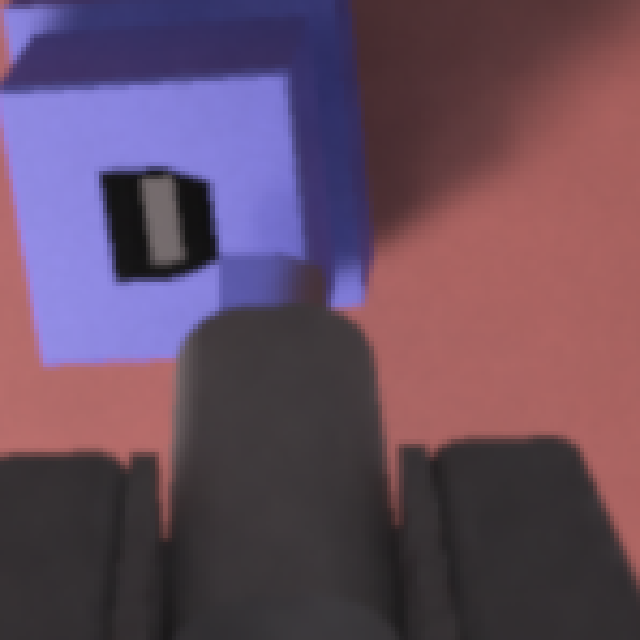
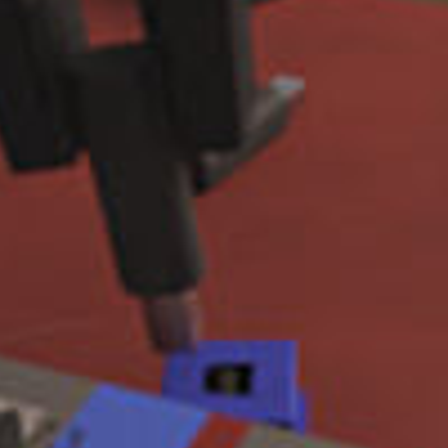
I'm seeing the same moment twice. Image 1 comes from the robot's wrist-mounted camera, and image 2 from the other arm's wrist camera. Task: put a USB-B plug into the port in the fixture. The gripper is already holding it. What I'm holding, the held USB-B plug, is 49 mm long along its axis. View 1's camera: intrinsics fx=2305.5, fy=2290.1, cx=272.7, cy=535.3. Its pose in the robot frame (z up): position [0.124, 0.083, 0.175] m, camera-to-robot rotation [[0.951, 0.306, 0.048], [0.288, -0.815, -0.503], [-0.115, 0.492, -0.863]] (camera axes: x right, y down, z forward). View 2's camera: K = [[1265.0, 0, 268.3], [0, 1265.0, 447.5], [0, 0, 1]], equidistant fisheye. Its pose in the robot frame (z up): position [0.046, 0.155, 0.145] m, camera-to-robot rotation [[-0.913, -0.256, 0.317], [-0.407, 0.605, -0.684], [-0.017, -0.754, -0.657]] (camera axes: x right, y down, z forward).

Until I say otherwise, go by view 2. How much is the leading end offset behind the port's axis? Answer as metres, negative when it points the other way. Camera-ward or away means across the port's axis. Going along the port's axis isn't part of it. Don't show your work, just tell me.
0.0058

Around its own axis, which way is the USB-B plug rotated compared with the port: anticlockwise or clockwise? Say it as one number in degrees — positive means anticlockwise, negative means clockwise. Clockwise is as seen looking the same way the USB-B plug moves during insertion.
-4.3

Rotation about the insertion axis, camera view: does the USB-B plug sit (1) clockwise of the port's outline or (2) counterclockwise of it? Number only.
1

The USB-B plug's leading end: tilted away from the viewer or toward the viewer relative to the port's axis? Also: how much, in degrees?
1.2° toward

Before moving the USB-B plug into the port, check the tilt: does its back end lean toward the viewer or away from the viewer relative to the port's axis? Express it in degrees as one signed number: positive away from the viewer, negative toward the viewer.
1.2

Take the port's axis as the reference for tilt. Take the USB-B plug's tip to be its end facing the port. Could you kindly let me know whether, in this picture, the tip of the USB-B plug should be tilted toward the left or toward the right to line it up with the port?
The tip should be tilted toward the left.

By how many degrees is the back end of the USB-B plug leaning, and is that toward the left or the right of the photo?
7.3°, toward the left.

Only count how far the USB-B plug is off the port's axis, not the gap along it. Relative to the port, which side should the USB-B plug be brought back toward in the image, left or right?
Right
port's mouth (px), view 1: (160, 224)
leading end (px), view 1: (273, 303)
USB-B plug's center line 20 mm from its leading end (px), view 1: (277, 431)
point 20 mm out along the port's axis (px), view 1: (111, 340)
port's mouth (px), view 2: (228, 379)
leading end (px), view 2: (178, 341)
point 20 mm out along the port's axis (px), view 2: (223, 272)
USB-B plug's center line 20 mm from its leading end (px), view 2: (153, 233)
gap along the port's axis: 0.0038 m
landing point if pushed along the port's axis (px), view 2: (179, 360)
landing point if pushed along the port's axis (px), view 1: (279, 282)

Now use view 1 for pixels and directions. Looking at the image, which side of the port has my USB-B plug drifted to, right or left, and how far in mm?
Right, 9.4 mm
